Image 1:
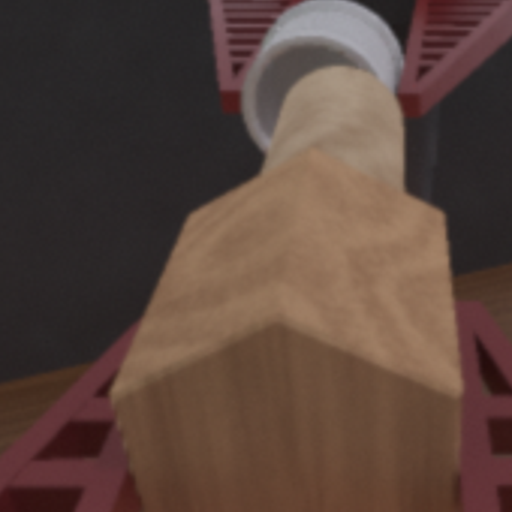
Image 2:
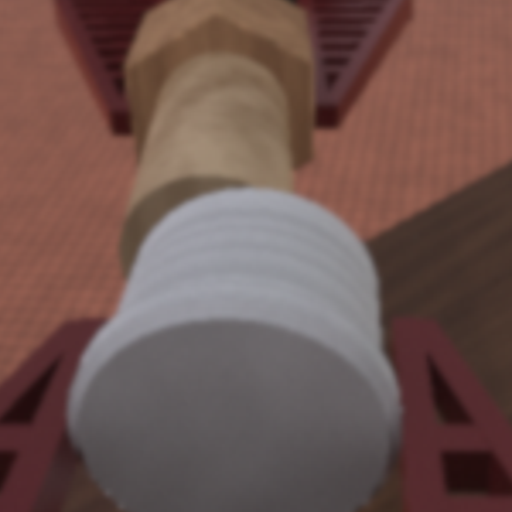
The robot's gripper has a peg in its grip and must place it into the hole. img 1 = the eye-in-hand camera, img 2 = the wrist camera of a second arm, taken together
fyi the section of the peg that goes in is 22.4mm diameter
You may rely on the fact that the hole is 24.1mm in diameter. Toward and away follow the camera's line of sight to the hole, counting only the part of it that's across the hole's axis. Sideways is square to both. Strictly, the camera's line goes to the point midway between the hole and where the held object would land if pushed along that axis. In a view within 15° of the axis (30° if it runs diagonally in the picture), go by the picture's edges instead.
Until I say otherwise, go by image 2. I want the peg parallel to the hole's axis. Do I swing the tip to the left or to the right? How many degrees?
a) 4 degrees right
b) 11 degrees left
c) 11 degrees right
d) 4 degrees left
d
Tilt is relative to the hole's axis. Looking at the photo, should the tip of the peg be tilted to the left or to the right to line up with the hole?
To the left.
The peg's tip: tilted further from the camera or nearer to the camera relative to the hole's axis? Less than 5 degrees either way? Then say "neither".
neither
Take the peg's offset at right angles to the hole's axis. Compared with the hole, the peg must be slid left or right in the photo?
Right
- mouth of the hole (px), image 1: (314, 109)
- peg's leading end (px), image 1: (341, 125)
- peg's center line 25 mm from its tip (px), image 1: (332, 190)
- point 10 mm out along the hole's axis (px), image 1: (305, 128)
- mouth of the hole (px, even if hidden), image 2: (255, 295)
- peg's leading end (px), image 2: (209, 255)
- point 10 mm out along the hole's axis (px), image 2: (262, 250)
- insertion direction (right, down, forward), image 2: [0.00, 0.52, -0.85]
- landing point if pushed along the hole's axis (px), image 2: (200, 294)
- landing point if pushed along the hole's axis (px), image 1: (347, 108)
